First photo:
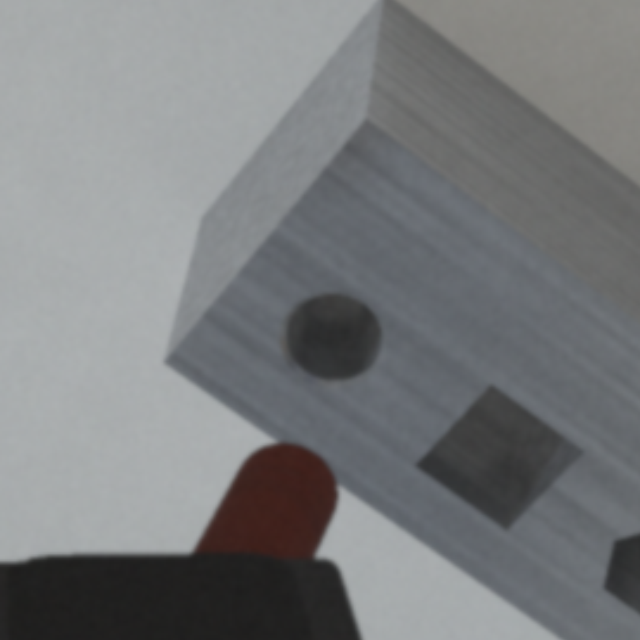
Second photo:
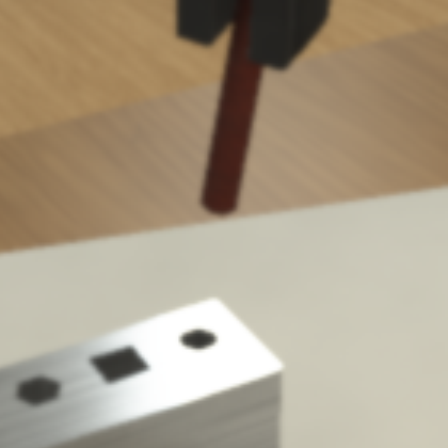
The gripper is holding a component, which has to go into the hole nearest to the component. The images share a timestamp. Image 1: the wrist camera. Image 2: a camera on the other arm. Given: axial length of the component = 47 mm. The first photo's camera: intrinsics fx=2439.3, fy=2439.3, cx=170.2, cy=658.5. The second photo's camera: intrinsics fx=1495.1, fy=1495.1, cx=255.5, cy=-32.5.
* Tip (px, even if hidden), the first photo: (288, 487)
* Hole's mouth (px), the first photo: (333, 340)
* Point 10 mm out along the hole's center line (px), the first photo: (325, 399)
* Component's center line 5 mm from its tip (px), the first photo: (274, 515)
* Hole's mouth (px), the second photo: (198, 339)
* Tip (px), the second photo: (217, 208)
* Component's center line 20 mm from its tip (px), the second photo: (235, 114)
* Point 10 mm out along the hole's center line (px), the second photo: (198, 296)
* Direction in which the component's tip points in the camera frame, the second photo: [-0.17, 0.94, 0.29]
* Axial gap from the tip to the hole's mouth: 30.1 mm
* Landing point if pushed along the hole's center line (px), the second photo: (218, 340)
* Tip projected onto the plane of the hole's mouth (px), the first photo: (319, 296)
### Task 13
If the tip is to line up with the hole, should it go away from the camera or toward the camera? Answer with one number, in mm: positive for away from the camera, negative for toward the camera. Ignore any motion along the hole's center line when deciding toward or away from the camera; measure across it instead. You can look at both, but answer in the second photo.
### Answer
0.6
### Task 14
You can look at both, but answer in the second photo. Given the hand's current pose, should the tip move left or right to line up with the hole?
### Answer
Left
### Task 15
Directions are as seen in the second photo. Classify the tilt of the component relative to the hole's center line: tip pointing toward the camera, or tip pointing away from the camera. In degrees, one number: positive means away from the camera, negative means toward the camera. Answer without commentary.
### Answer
-2.5
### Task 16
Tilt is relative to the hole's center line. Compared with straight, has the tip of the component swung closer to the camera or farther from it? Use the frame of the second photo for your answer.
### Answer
closer
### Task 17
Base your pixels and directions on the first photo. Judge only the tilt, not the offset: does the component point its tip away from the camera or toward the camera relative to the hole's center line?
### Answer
Away
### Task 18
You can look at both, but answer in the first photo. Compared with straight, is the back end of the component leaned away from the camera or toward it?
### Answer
Toward the camera
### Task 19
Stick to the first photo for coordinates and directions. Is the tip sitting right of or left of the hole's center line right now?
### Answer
Left
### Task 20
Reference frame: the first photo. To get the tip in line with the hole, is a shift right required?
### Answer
Yes
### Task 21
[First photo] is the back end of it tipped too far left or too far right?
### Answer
left
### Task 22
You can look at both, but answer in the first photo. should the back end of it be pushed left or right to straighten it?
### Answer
right
